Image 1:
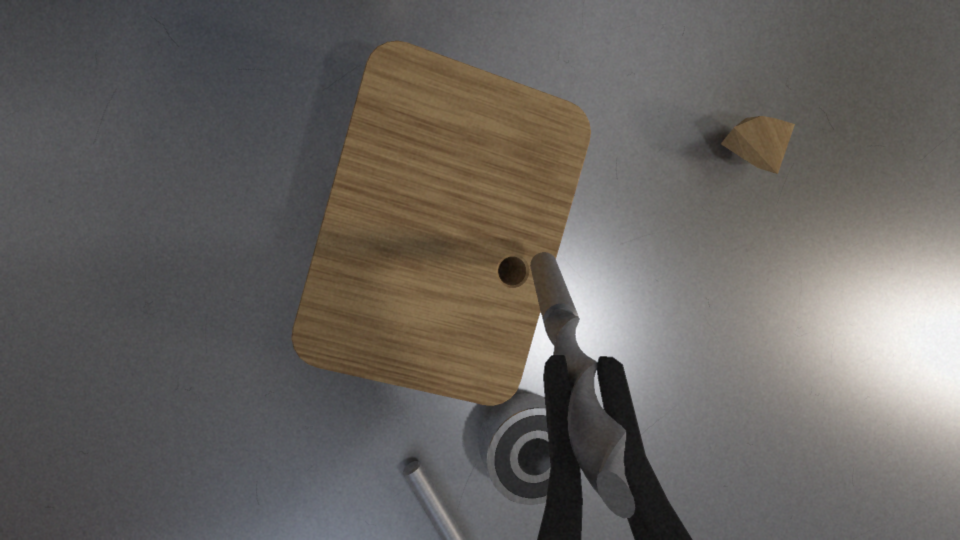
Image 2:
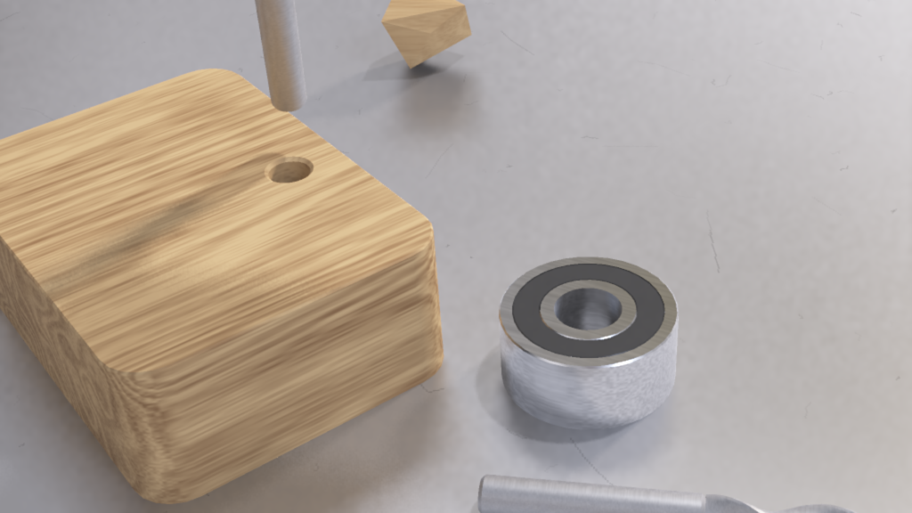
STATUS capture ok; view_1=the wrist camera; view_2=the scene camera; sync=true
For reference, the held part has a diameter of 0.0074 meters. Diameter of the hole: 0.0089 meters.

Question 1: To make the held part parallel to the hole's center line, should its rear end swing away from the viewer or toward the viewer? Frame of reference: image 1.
Away
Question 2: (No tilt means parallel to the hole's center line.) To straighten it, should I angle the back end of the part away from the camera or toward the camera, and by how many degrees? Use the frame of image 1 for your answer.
Away from the camera, 9 degrees
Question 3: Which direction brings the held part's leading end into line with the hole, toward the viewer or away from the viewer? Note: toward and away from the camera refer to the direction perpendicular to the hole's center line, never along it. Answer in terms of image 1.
Toward
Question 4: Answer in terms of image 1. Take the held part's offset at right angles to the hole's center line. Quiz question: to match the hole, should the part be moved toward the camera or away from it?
Toward it
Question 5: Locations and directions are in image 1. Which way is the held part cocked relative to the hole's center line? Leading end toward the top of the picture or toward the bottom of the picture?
Up
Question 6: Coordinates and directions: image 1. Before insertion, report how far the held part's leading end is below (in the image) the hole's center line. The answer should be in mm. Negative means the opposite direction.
-4.1
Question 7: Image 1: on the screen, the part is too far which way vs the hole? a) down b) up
b
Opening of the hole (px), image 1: (512, 271)
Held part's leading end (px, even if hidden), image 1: (543, 264)
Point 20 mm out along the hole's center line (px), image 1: (531, 276)
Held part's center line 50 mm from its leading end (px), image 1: (568, 343)
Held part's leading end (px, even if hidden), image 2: (289, 101)
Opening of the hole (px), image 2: (289, 169)
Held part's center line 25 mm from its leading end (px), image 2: (276, 12)
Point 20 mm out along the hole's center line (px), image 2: (276, 85)
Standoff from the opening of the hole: 12.9 mm
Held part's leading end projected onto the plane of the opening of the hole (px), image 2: (297, 154)
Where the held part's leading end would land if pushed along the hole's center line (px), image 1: (530, 261)
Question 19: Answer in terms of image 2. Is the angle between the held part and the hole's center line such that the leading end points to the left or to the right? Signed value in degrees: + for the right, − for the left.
0
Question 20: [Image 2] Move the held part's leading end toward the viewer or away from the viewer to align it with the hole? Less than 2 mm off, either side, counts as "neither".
Toward
